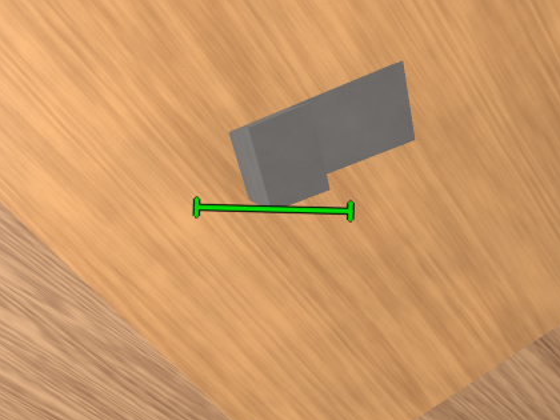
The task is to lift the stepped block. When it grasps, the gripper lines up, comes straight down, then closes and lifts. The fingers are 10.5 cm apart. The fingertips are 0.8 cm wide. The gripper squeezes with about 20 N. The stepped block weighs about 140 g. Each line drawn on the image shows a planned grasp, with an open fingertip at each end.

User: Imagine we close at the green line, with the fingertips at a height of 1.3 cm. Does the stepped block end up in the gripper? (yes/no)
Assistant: no
